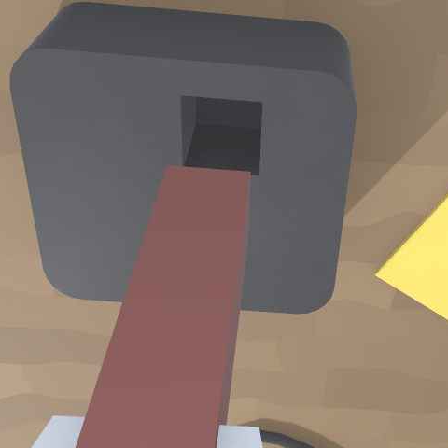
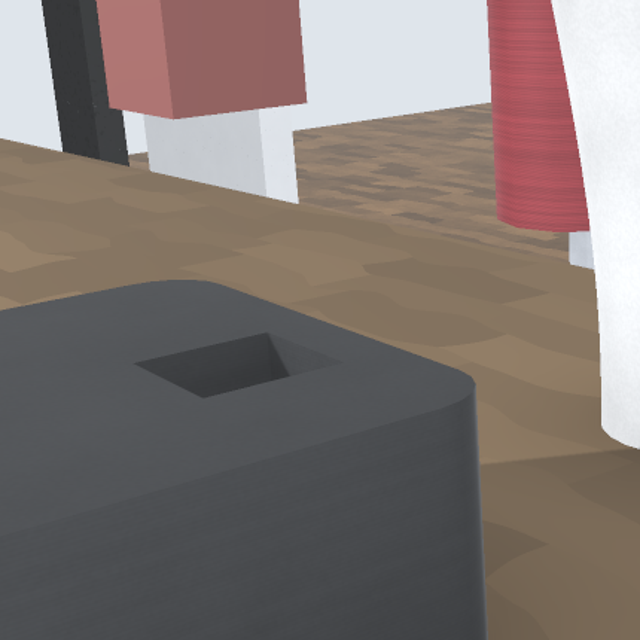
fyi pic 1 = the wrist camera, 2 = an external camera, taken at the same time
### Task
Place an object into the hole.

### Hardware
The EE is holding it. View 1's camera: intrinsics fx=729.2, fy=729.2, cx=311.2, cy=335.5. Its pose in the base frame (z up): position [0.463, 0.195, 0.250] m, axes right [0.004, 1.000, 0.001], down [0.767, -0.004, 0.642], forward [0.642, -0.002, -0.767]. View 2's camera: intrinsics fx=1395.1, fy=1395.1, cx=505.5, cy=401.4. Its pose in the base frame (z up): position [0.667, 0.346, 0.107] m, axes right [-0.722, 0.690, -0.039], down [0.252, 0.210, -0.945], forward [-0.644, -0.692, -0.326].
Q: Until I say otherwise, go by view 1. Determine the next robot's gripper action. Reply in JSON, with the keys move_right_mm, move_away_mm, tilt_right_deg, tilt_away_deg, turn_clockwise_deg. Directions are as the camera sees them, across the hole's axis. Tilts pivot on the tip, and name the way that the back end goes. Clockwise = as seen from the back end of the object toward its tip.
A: {"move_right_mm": -0.6, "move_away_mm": -0.5, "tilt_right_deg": 0, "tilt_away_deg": 0, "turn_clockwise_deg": 0}
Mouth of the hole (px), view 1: [221, 137]
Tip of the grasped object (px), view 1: [209, 205]
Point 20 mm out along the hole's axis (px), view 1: [214, 168]
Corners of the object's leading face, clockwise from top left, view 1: [167, 165], [250, 171], [248, 241], [170, 236]
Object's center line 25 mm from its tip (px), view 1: [197, 259]
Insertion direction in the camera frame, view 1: [0.00, -0.64, 0.77]
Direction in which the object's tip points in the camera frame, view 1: [0.00, -0.64, 0.77]
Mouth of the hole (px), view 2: [237, 362]
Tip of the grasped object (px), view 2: [207, 105]
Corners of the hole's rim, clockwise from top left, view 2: [132, 363], [267, 332], [344, 362], [203, 398]
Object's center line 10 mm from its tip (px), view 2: [200, 33]
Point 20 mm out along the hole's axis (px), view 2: [223, 234]
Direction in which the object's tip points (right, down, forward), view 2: [0.04, 0.94, 0.33]
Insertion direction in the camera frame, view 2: [0.04, 0.94, 0.33]
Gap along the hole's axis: 0.0390 m
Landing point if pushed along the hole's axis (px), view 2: [235, 364]
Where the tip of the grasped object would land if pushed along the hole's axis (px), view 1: [223, 139]
